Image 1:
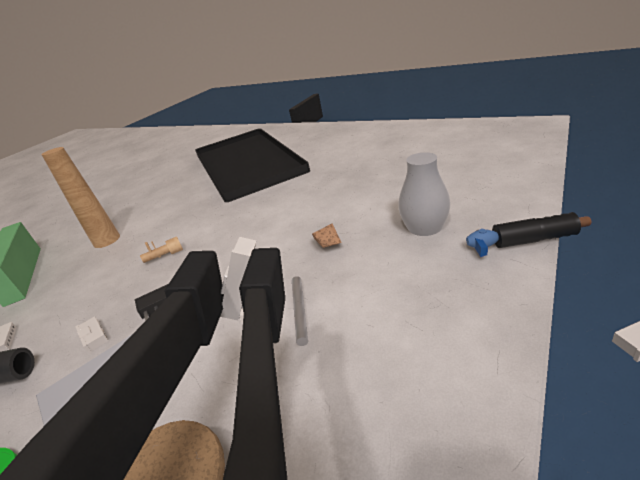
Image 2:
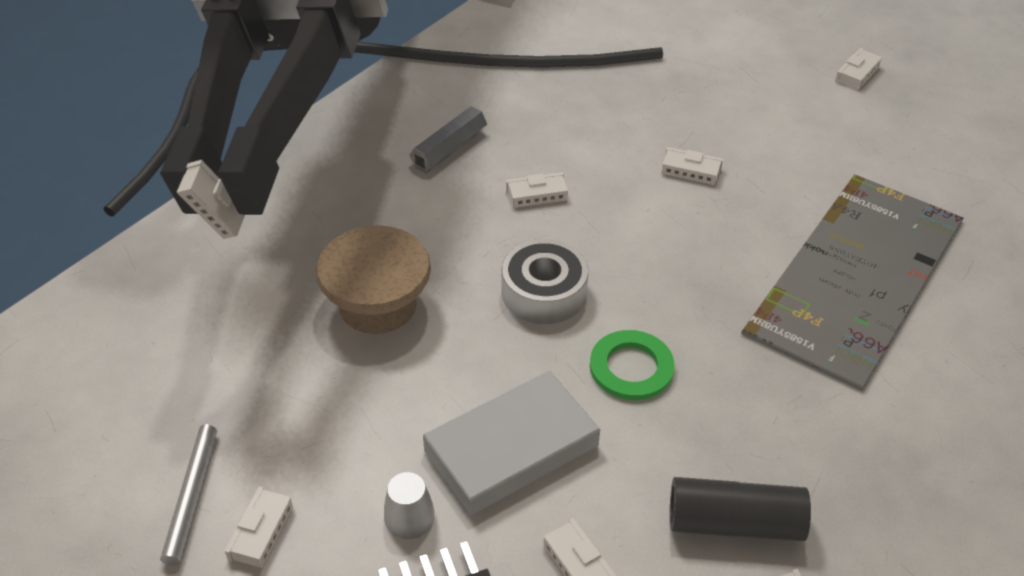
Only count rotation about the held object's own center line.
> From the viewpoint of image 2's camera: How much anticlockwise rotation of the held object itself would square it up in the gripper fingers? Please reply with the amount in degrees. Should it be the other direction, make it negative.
-18

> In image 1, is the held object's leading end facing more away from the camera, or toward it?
away
